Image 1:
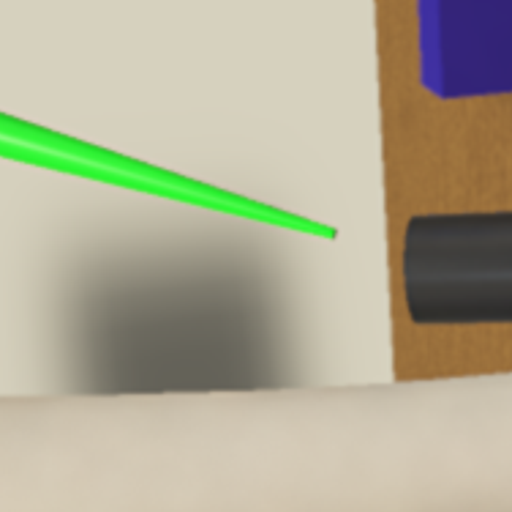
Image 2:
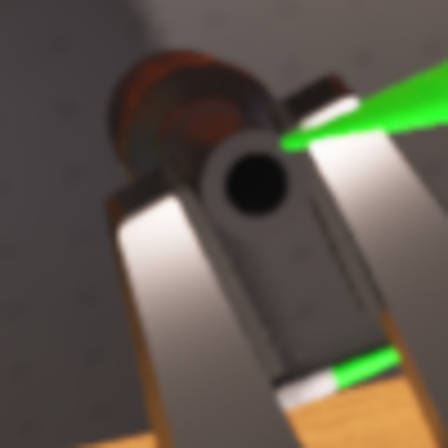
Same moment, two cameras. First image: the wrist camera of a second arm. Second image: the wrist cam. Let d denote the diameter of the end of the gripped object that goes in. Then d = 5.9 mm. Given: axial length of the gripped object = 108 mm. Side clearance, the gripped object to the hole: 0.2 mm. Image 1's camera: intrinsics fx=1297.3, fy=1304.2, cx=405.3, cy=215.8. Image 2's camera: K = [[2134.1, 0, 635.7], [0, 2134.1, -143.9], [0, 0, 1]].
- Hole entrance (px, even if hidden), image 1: (416, 269)
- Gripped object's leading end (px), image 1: (334, 234)
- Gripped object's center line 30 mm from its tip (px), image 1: (78, 157)
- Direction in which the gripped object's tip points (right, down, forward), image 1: [0.93, 0.27, -0.26]
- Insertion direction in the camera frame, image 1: [0.97, -0.04, -0.23]
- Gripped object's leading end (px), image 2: (287, 142)
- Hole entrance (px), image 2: (256, 184)
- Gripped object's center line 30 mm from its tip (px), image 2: (422, 100)
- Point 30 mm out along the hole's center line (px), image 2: (295, 216)
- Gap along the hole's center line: 9.0 mm
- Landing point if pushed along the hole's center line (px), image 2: (276, 136)
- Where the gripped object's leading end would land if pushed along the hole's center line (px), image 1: (421, 230)
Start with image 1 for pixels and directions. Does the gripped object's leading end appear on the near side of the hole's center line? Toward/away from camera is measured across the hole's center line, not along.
No
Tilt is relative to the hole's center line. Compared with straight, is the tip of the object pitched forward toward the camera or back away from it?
The tip is pitched forward toward the camera.
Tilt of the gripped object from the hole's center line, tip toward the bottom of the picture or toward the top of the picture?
Down
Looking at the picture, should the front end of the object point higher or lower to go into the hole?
higher
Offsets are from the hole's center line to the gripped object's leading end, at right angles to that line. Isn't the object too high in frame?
Yes
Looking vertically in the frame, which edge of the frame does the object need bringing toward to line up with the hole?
The bottom edge
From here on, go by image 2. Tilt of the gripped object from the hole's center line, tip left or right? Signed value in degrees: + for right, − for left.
-15
